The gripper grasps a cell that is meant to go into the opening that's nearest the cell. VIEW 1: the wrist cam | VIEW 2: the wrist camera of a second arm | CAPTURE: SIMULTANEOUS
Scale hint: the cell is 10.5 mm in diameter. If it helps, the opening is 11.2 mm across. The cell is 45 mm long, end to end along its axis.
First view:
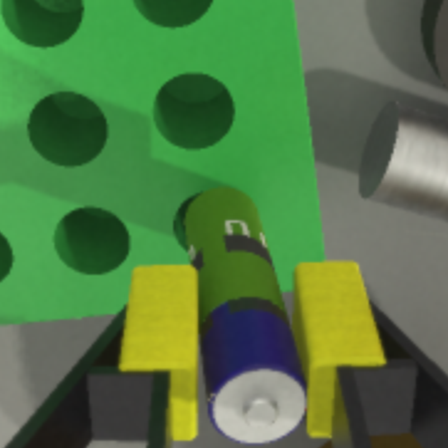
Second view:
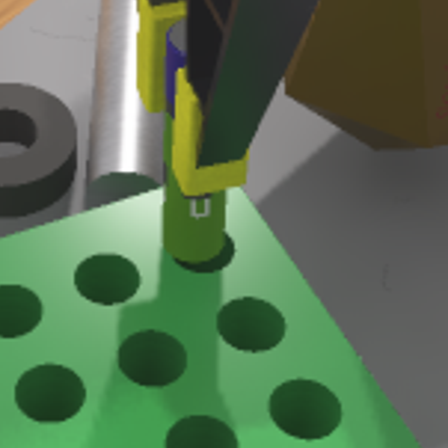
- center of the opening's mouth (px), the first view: (212, 226)
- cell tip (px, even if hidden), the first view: (221, 219)
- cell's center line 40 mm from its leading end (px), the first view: (255, 385)
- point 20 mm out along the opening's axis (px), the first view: (213, 298)
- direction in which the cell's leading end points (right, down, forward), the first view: [-0.02, -0.29, 0.96]
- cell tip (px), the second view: (192, 241)
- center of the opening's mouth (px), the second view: (201, 247)
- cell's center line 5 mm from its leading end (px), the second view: (193, 220)
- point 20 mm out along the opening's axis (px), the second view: (209, 166)
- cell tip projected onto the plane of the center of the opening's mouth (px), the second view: (192, 243)
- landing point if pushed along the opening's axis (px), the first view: (221, 218)

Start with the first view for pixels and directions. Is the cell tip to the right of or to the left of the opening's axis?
right

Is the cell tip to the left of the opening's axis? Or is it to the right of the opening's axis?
right

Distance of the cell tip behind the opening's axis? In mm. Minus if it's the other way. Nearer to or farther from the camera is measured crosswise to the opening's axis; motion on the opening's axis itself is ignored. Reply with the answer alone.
-1.2

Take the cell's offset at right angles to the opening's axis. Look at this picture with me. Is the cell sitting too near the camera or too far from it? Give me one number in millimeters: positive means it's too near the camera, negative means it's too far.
+1.2 mm

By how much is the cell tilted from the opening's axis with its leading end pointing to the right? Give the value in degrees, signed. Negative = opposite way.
-4
